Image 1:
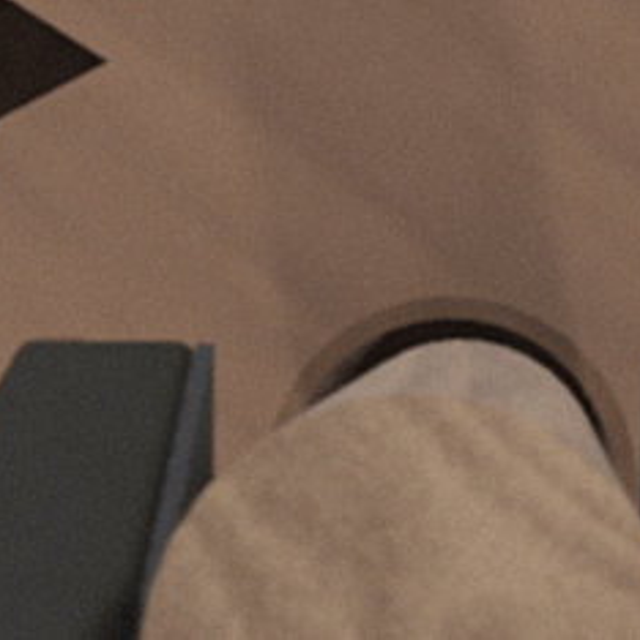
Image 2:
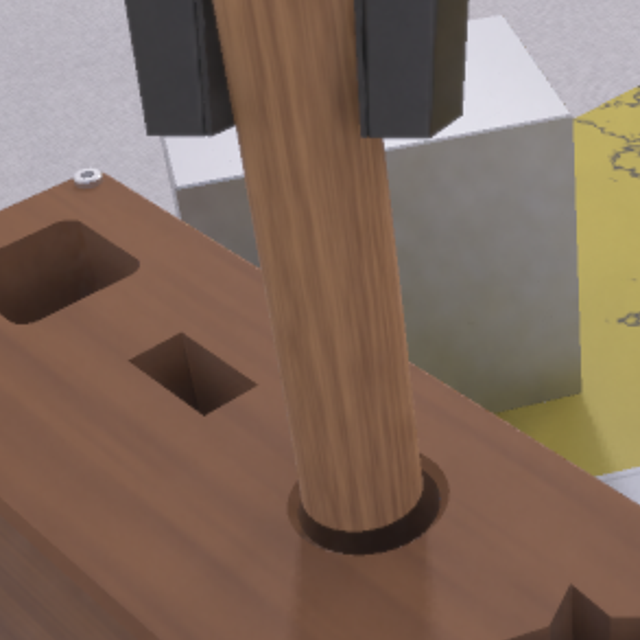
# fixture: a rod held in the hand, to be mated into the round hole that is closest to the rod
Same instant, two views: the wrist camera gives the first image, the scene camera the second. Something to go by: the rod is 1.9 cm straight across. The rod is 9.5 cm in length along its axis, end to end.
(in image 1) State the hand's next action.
It's lined up and straight, so guide it straight in.
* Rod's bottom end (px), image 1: (460, 482)
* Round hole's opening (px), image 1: (450, 483)
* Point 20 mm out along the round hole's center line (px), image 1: (443, 506)
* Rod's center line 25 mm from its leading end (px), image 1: (453, 511)
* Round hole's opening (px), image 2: (368, 497)
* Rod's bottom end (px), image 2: (362, 489)
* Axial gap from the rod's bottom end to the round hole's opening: 2 mm
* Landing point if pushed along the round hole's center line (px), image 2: (363, 498)
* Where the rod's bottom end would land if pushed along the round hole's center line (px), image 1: (461, 480)
